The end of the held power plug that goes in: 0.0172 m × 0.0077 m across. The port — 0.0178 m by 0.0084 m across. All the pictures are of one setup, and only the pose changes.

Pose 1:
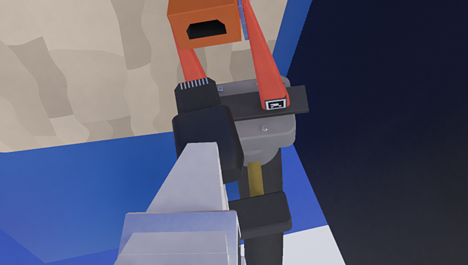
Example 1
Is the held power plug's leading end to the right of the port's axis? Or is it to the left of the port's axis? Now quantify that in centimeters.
0.36 cm left
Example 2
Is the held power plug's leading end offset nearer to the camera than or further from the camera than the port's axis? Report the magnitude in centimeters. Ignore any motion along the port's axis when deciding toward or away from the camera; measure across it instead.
0.54 cm further
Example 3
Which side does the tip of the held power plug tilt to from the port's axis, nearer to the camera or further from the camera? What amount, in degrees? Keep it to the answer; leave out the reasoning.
5 degrees further
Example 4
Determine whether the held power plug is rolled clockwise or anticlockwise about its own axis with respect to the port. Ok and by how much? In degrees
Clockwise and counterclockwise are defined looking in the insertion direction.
6 degrees clockwise
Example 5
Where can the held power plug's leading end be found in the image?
[195, 86]

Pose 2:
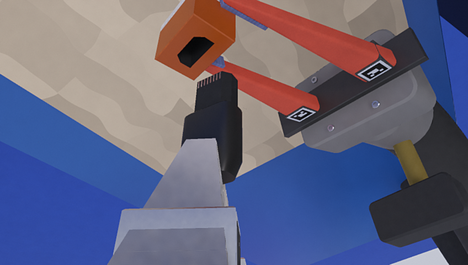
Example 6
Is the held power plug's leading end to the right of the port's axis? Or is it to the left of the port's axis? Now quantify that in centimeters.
0.97 cm right
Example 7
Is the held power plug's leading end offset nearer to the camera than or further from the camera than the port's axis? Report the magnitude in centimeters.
0.44 cm further
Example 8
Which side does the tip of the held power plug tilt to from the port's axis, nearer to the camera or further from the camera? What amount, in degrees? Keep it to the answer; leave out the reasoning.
1 degree further
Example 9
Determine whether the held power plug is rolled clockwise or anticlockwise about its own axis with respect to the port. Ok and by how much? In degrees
18 degrees clockwise
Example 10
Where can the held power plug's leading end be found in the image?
[214, 82]
